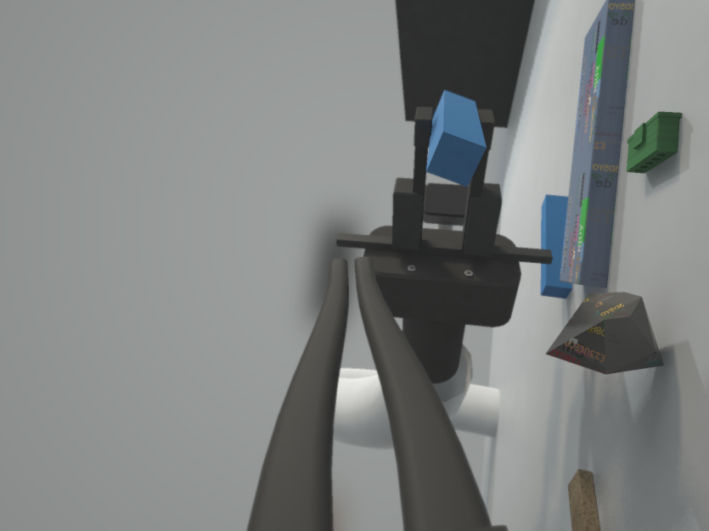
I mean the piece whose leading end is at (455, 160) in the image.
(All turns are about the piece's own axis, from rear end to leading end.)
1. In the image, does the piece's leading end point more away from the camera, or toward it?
toward
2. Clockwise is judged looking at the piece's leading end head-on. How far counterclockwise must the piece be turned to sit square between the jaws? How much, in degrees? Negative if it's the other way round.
+18
